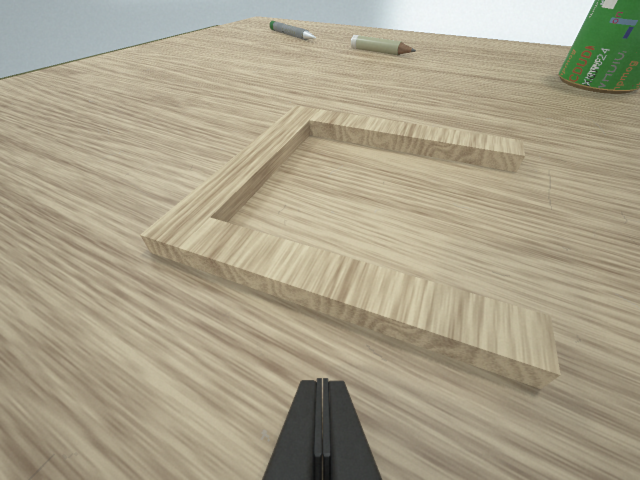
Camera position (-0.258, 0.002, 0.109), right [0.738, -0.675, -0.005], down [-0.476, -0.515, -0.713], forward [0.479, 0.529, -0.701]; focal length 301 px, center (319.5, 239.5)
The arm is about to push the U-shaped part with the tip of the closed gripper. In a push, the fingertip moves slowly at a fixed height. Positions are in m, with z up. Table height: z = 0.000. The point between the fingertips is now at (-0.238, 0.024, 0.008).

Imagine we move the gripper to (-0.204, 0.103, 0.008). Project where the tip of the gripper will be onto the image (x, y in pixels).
(264, 227)

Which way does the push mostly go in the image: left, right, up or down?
up

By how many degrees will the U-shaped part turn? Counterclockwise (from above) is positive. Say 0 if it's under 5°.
-11
